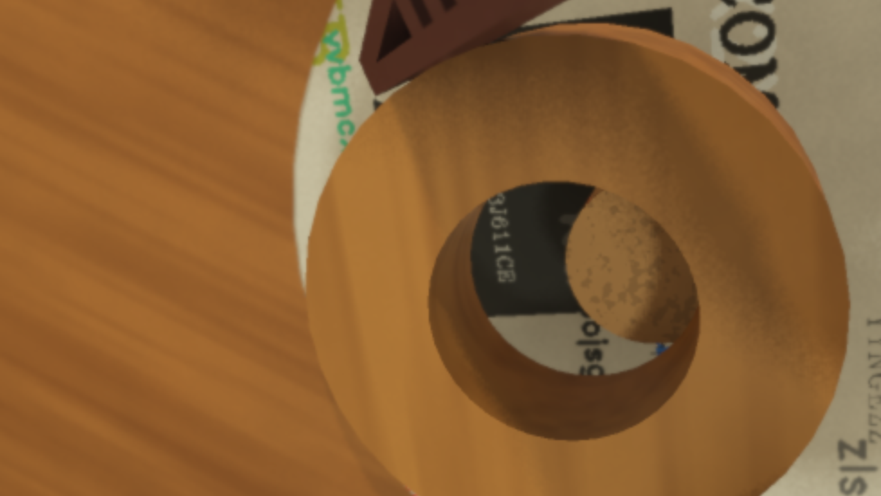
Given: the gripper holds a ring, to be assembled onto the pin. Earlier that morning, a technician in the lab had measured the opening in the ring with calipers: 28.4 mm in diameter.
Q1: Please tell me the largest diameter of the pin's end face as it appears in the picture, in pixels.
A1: 177 px
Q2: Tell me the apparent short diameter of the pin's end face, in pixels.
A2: 166 px
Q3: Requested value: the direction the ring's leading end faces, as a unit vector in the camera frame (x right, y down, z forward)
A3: [0.24, -0.31, 0.92]
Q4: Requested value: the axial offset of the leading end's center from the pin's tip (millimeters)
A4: 2.7 mm
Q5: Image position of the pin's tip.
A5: (652, 262)
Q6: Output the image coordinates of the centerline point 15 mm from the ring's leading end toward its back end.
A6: (564, 306)
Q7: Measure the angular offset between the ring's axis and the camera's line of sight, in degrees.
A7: 19°
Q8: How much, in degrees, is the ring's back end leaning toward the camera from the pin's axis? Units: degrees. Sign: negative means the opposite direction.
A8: 0
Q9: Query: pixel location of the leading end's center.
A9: (584, 266)
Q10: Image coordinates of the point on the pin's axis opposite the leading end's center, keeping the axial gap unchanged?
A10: (650, 268)
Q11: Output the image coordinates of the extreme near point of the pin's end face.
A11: (684, 181)
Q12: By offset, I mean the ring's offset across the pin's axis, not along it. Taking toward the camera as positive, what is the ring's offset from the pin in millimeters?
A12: -2.6 mm
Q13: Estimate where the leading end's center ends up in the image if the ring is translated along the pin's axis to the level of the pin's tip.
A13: (587, 259)
